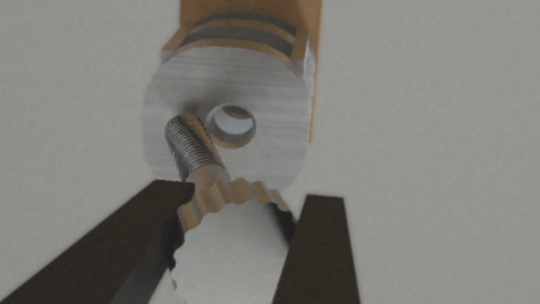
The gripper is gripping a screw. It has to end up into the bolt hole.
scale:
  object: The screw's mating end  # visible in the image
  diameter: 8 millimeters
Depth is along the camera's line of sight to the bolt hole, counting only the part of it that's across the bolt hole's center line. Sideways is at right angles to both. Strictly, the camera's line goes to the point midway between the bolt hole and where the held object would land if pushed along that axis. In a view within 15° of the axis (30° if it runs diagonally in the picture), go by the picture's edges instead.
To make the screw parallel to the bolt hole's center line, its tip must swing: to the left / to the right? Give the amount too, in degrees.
20 degrees right
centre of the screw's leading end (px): [183, 130]
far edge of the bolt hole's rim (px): [222, 143]
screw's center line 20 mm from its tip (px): [203, 174]
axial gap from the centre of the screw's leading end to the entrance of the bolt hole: 2.9 mm
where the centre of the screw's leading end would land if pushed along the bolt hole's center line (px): [187, 124]
